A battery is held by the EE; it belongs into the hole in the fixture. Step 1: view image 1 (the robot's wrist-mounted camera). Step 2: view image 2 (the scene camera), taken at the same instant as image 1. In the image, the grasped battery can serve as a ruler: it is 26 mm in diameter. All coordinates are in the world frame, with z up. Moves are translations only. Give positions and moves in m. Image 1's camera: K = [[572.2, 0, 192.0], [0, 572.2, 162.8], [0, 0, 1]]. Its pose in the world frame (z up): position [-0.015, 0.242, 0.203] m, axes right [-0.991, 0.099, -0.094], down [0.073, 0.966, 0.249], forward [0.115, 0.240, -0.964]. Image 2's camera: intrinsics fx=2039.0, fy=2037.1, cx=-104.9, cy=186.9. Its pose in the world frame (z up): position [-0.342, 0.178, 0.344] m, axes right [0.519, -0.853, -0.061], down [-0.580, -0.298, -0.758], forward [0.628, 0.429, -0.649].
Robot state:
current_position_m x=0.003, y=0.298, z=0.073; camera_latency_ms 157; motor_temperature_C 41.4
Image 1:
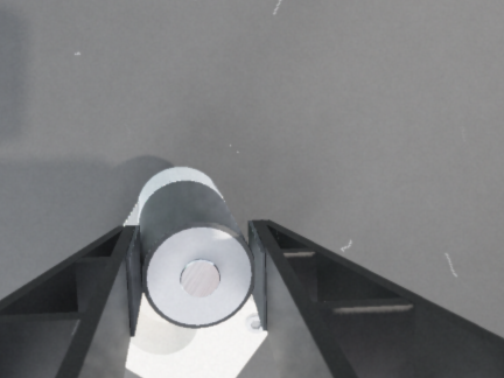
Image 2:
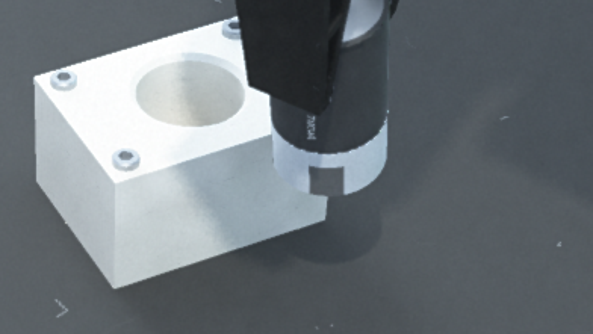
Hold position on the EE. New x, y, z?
x=0.003, y=0.298, z=0.073
